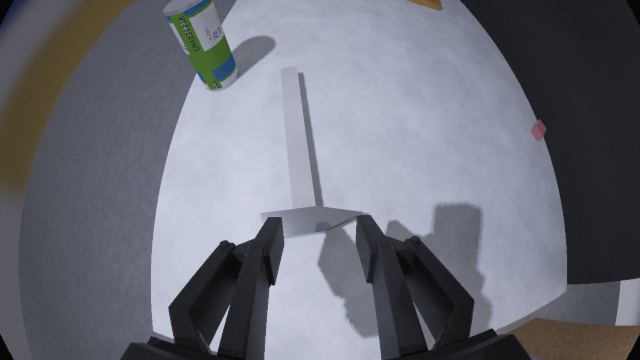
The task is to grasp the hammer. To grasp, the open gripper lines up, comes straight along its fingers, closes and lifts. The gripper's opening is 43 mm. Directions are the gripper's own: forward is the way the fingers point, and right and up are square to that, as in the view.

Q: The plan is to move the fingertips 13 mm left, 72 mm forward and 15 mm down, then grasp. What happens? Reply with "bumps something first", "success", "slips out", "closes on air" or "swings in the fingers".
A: bumps something first

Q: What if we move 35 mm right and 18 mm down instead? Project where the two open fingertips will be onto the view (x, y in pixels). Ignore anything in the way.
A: (341, 255) and (405, 250)

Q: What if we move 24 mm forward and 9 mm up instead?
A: (287, 201) and (350, 200)

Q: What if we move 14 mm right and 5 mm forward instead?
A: (306, 226) and (375, 224)

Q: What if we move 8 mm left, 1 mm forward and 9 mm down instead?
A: (272, 243) and (342, 242)

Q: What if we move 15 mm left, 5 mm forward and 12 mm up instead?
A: (258, 208) and (330, 207)

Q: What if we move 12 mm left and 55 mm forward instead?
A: (278, 198) and (330, 197)

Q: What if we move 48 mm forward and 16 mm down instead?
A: (293, 219) and (345, 218)
